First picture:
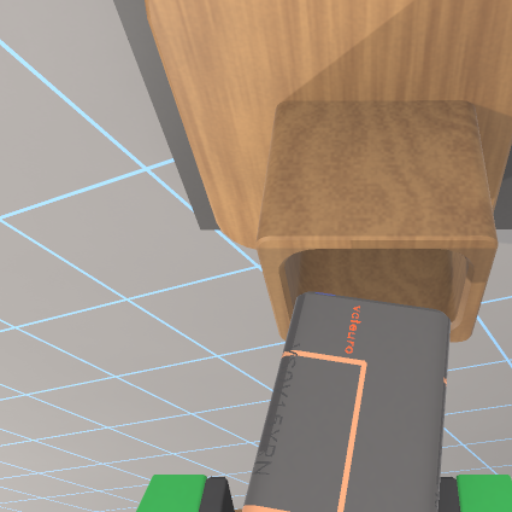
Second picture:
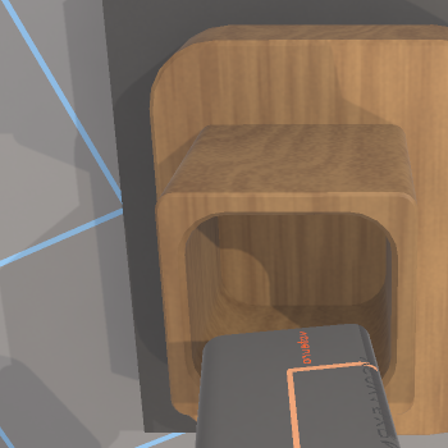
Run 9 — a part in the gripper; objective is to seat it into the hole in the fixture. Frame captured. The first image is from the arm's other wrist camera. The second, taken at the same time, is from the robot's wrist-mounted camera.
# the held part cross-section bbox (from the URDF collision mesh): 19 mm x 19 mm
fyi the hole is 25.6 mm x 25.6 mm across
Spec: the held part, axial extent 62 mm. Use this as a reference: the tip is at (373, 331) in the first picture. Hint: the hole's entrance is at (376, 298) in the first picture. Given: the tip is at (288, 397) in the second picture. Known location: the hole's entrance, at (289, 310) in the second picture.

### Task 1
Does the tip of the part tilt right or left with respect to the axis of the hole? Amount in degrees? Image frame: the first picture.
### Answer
right, 9 deg
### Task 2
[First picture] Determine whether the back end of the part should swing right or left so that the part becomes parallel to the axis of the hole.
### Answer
right
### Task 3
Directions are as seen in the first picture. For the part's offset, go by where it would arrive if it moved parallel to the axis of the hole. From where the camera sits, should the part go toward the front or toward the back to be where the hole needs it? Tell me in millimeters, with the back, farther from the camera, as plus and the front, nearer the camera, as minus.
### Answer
+6.3 mm
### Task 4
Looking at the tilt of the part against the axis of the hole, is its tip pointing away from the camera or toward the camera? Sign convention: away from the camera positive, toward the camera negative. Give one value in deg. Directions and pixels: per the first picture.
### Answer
0
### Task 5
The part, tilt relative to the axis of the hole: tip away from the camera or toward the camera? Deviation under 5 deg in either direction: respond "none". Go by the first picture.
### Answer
none
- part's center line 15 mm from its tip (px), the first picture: (353, 455)
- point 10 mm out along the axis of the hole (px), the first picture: (376, 364)
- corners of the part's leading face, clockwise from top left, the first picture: (301, 289), (447, 310), (435, 368), (311, 349)
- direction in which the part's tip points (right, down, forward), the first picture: [0.15, -0.75, 0.65]
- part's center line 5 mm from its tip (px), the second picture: (291, 427)
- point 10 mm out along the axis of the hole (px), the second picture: (281, 361)
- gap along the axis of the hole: 8.1 mm
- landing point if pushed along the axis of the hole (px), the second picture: (294, 353)
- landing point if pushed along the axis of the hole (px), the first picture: (372, 276)
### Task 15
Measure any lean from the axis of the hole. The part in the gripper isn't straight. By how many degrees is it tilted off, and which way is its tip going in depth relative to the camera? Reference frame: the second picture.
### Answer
2°, tip away from the camera
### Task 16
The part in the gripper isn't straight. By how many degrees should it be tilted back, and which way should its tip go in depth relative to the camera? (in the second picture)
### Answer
2°, tip toward the camera
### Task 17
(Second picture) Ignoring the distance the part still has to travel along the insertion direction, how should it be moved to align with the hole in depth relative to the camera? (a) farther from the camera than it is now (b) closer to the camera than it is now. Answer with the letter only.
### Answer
b
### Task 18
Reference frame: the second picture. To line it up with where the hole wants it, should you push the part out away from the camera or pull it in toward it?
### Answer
Pull in
